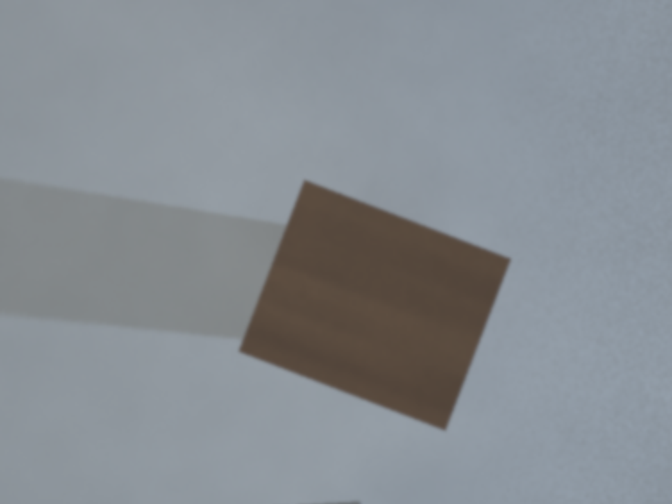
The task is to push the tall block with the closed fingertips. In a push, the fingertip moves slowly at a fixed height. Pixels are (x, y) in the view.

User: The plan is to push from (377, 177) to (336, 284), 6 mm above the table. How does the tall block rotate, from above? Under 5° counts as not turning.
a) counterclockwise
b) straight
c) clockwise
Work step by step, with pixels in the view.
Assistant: In the view, it goes mostly down.
The center of mass is at (370, 297). Projected to the push's height, it's at (367, 294).
The push's line passes left of the center of mass.
Pushing down, left of the center of mass, turns it counterclockwise.
Answer: a
